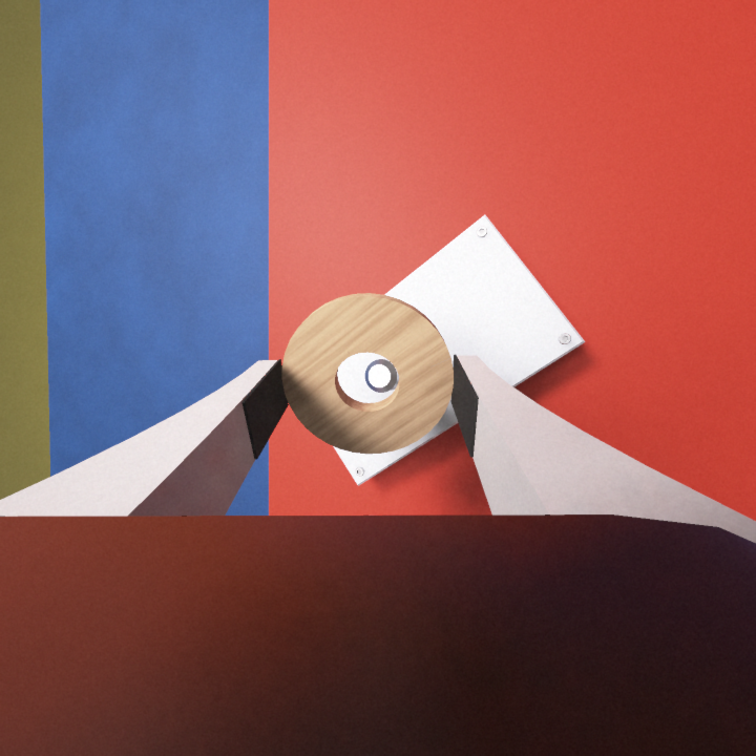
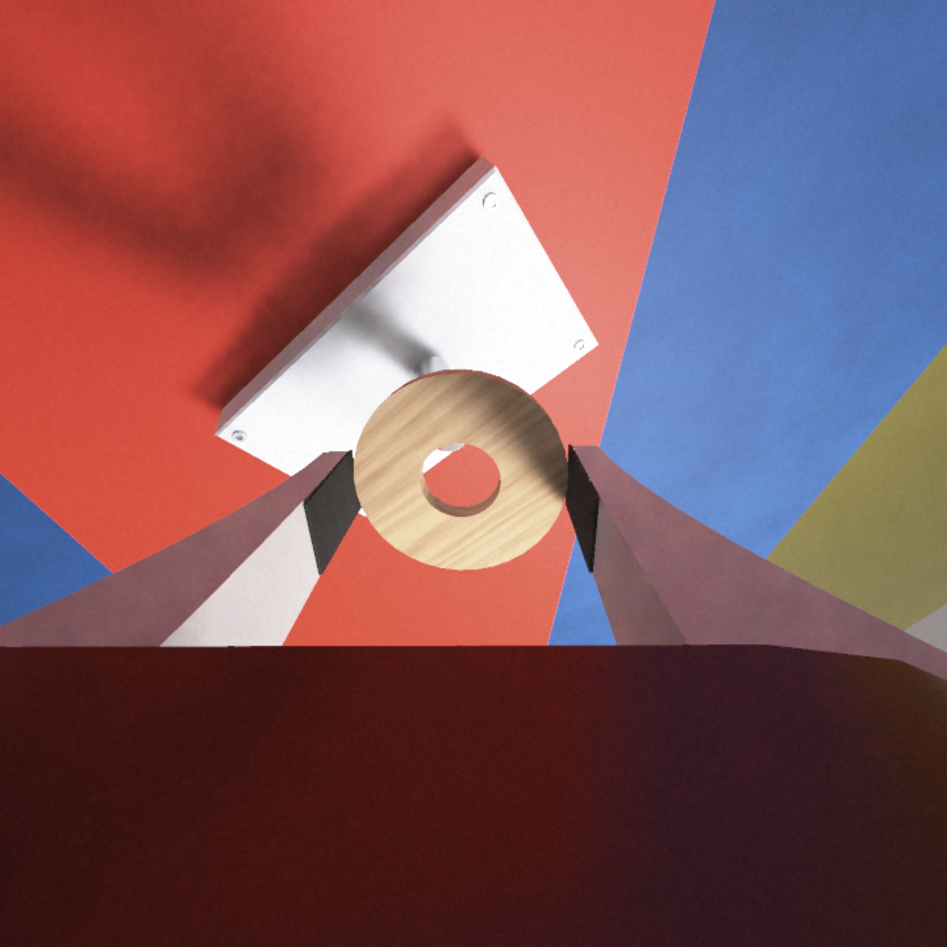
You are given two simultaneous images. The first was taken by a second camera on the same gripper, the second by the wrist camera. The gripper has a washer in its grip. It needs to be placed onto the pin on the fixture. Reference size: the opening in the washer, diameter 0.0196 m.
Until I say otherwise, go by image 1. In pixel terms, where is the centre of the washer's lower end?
x=368, y=375
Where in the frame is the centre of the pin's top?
x=379, y=376
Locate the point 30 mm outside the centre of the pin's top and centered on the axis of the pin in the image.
x=347, y=379
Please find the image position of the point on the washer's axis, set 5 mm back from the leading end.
x=367, y=382
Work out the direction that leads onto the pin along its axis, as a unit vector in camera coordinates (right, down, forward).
[0.28, -0.03, 0.96]
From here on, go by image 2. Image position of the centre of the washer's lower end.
x=461, y=471
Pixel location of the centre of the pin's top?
x=452, y=440
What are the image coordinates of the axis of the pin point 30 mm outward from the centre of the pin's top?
x=477, y=525
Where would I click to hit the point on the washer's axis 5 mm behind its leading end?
x=460, y=480
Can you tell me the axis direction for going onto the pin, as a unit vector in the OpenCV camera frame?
[-0.22, -0.69, 0.69]
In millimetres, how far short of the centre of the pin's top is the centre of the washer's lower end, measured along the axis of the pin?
12 mm
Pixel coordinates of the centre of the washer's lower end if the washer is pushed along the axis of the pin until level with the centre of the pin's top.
x=452, y=441
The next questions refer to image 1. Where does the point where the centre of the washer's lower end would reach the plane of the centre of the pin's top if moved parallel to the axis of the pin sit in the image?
x=379, y=374
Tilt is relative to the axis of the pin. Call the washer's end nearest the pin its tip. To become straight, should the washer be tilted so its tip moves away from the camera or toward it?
It should be tilted so its tip moves toward the camera.
